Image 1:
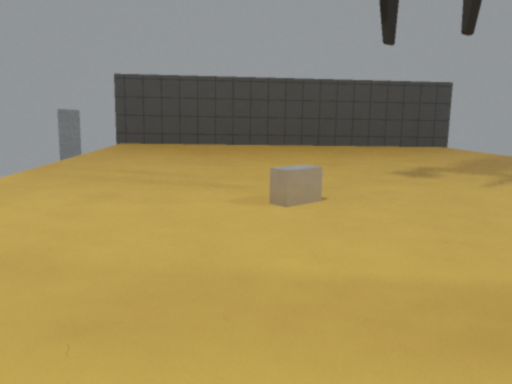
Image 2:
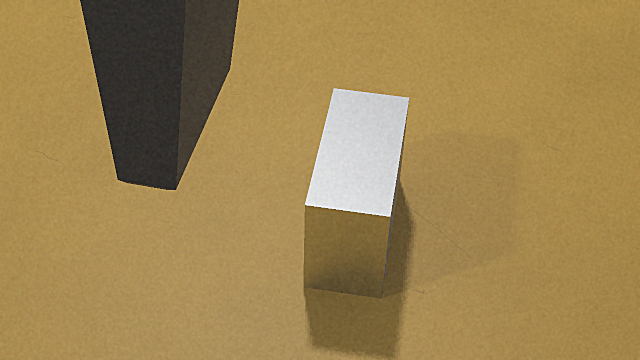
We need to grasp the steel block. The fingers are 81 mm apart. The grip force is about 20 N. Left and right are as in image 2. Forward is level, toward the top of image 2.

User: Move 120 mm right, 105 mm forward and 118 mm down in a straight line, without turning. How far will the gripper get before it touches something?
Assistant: All the way
